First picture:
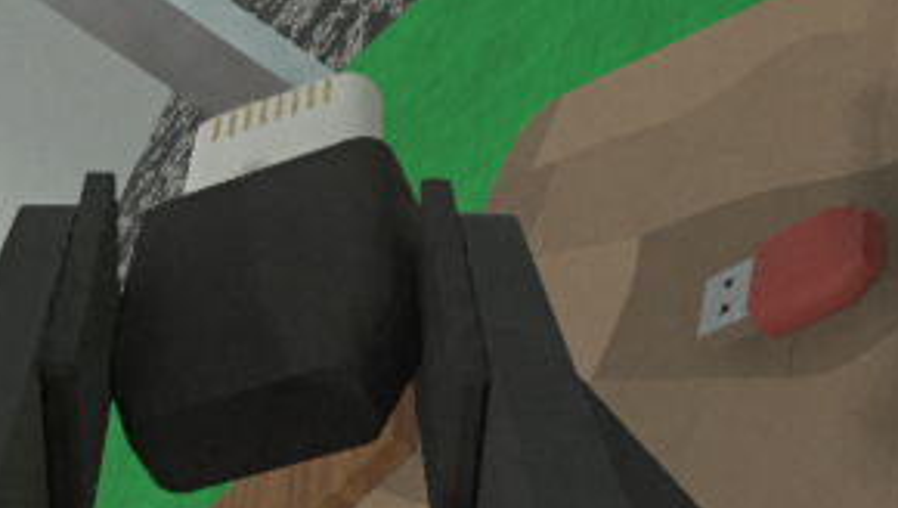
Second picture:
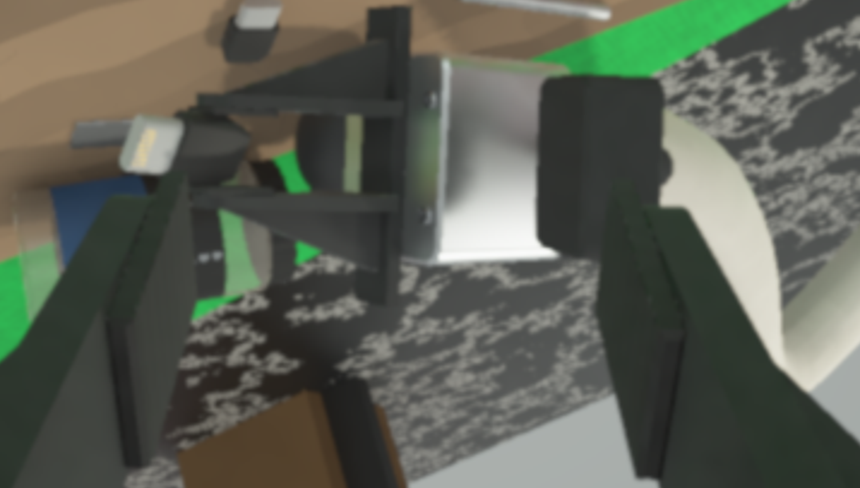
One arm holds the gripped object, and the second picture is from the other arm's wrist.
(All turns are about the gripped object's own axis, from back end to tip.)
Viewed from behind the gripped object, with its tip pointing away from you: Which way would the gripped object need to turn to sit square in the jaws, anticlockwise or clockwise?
Clockwise
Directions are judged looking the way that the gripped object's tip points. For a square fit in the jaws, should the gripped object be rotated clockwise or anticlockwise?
Clockwise
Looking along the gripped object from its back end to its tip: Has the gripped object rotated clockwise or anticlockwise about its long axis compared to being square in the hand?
Anticlockwise
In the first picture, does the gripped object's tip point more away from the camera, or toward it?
Away
